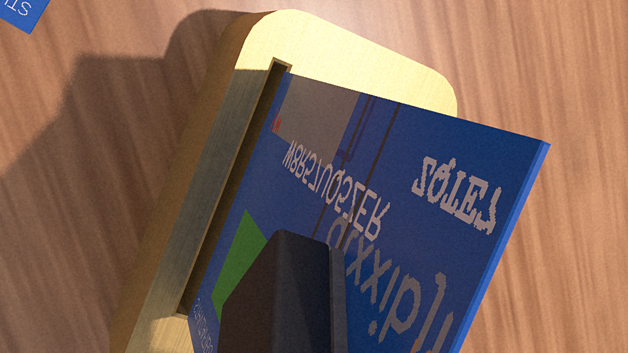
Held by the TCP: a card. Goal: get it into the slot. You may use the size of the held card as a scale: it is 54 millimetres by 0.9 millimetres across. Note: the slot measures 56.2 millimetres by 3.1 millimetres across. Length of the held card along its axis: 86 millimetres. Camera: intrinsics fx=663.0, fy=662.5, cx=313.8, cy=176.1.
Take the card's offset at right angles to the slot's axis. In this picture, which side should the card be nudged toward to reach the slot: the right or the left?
It should be nudged toward the left.
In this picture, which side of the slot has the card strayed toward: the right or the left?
It has strayed toward the right.
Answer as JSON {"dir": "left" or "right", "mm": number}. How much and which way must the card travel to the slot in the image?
{"dir": "left", "mm": 0.6}
